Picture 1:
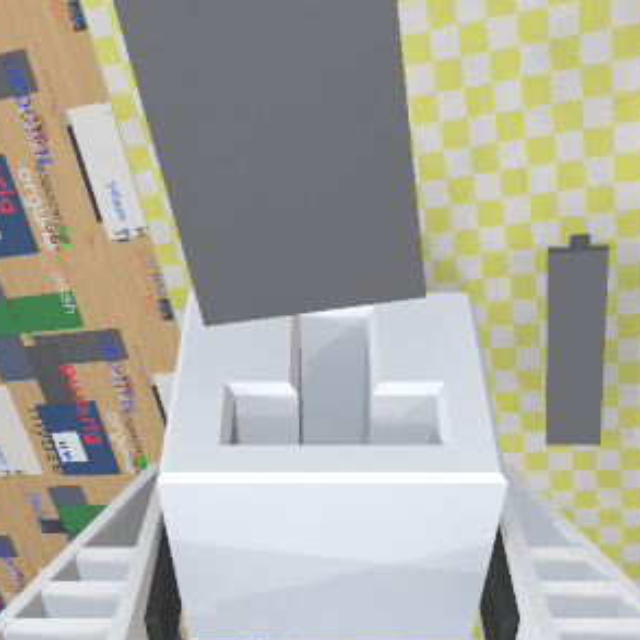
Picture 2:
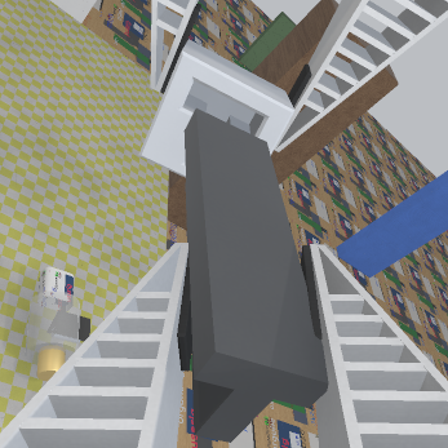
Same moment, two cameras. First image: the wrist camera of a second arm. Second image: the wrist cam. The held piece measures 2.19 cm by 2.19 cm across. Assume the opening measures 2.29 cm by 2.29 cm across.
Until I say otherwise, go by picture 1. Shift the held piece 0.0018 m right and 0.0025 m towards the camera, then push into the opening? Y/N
No. Swing the held piece's rear end 10° right and 9° towards the camera, pivoting on its tip. Then make that move, and push it straight in.
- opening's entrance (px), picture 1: (334, 369)
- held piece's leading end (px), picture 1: (319, 264)
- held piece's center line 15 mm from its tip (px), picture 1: (292, 117)
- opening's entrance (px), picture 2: (213, 135)
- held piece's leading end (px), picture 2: (213, 157)
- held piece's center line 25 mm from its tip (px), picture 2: (219, 209)
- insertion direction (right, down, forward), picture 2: [-0.02, -0.51, 0.86]
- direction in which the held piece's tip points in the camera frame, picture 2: [-0.10, -0.68, 0.73]
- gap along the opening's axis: 0.0123 m
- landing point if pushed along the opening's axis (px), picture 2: (214, 145)
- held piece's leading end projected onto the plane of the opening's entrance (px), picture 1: (319, 356)
